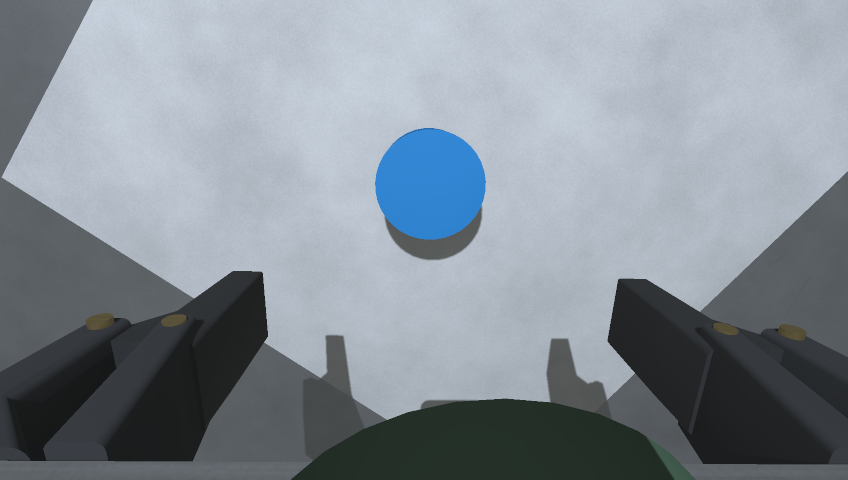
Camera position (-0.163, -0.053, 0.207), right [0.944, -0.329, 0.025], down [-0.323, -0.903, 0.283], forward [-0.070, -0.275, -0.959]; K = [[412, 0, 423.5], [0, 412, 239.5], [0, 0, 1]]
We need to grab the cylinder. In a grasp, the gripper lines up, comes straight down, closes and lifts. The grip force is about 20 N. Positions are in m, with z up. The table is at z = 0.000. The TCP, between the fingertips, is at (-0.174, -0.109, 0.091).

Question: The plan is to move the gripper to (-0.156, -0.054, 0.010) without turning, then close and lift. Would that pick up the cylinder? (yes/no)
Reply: no

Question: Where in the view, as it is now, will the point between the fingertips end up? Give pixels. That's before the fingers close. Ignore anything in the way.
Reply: (430, 114)

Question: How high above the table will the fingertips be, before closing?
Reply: 0.010 m
